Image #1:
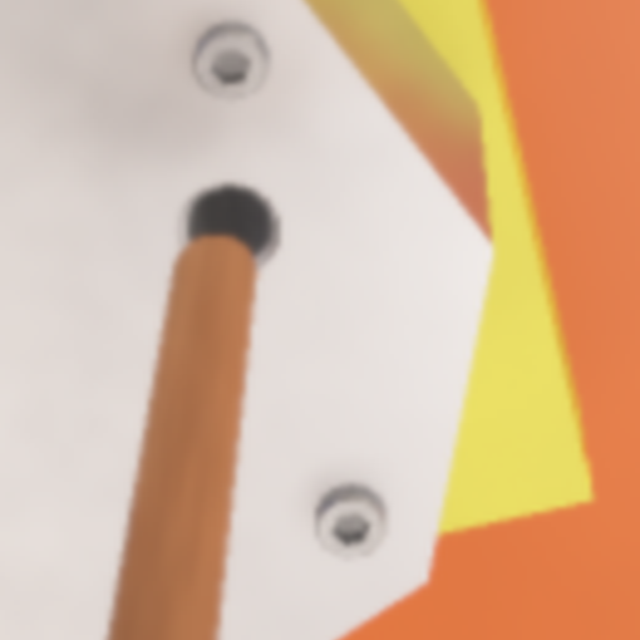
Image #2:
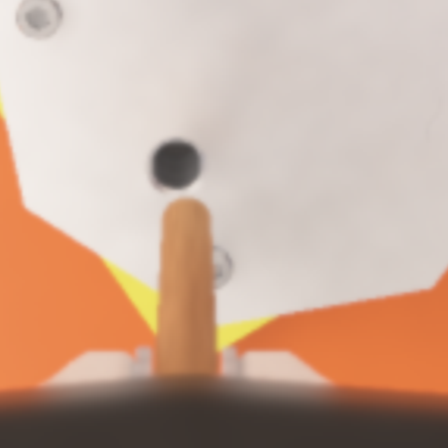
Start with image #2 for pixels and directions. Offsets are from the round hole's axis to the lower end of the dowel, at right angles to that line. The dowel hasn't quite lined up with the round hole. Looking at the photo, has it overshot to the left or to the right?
It has overshot to the right.
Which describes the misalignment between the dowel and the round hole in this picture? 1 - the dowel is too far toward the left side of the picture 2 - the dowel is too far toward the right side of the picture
2
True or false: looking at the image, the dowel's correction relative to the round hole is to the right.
False
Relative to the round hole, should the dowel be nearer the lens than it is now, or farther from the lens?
Nearer
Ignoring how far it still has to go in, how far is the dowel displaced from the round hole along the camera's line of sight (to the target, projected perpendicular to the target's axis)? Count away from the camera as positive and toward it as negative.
+2.9 mm
